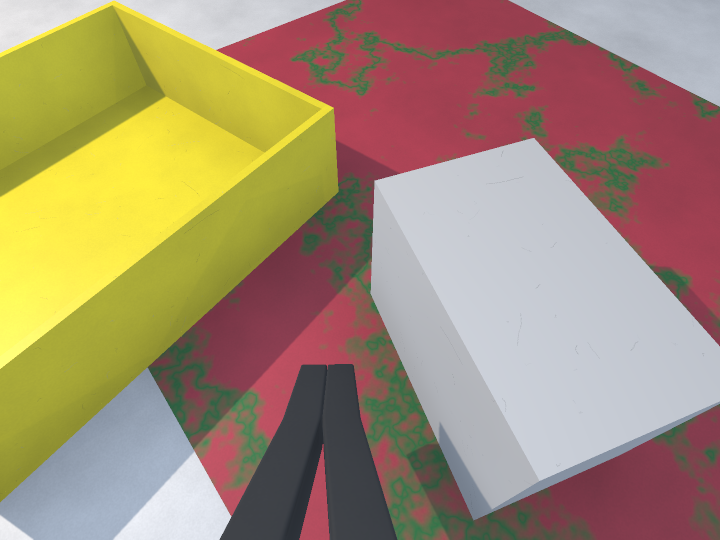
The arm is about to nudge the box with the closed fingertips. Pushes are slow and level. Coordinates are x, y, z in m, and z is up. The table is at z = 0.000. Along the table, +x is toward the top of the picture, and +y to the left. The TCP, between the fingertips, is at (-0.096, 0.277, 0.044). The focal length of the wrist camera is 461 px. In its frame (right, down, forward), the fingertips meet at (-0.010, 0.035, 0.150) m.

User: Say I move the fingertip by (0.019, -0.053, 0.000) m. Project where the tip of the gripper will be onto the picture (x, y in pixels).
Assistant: (480, 325)

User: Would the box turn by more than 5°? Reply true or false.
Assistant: false

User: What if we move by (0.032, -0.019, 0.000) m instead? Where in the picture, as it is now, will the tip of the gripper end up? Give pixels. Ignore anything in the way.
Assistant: (383, 293)

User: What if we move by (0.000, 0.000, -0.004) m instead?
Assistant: (328, 382)

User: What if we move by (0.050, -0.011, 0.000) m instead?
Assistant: (361, 256)

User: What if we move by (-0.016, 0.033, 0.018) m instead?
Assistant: (203, 410)
